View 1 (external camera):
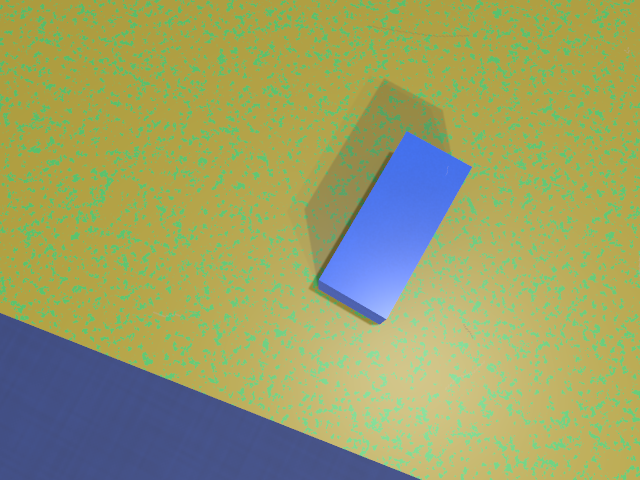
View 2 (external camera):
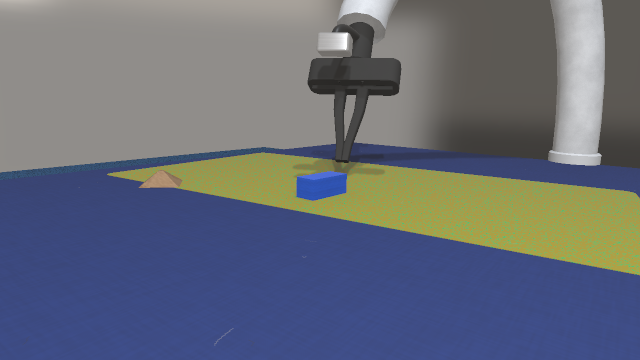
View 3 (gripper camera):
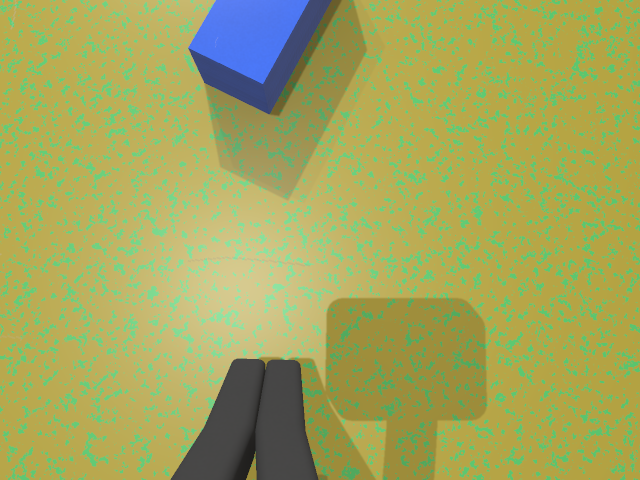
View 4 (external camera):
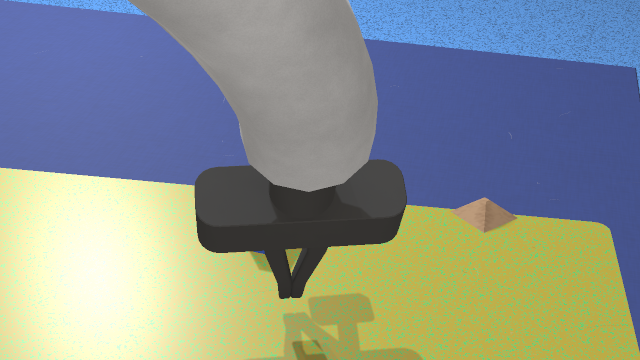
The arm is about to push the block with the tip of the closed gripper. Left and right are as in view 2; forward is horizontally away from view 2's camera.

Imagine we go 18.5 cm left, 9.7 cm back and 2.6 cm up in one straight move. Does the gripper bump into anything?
No.
